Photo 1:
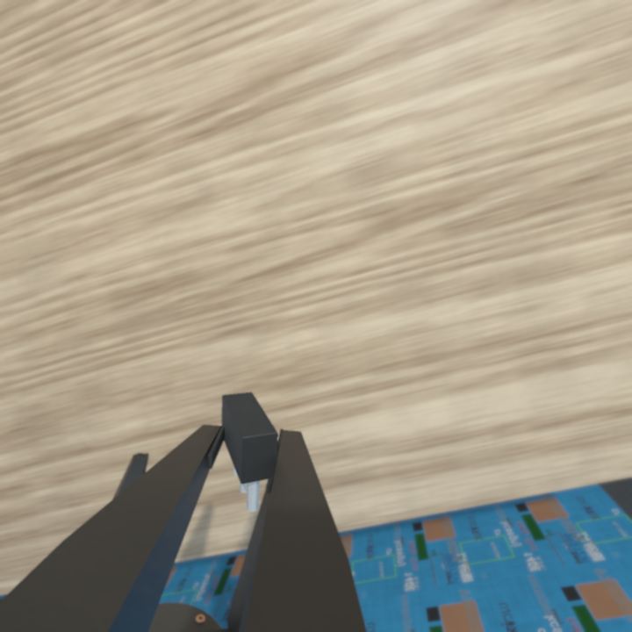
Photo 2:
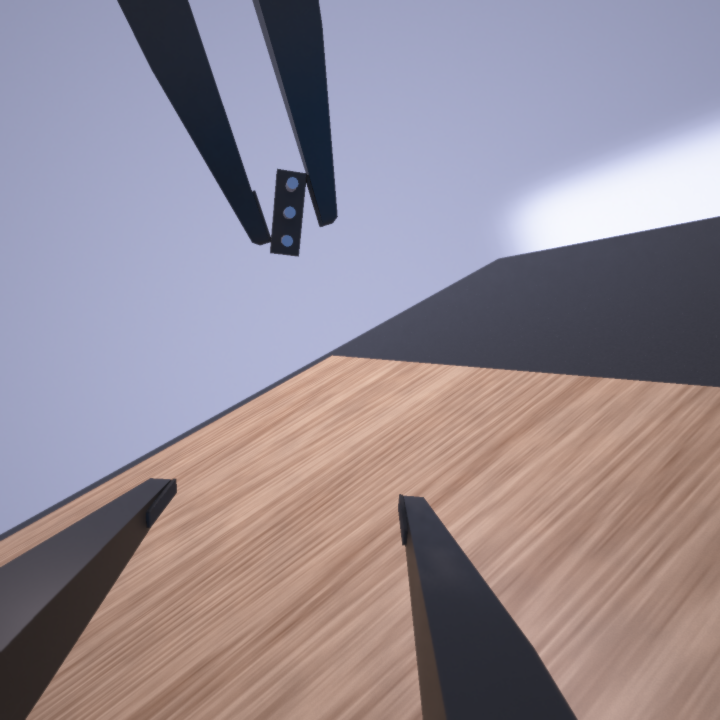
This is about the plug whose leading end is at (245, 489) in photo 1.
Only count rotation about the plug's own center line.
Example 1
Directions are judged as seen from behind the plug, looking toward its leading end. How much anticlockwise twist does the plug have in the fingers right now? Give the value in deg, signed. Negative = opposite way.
24
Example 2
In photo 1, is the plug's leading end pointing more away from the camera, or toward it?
Away
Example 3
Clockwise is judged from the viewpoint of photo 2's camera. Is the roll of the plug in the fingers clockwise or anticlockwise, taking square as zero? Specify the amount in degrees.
Clockwise, 24°
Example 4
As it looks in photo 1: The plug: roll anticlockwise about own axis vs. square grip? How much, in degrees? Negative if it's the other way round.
24
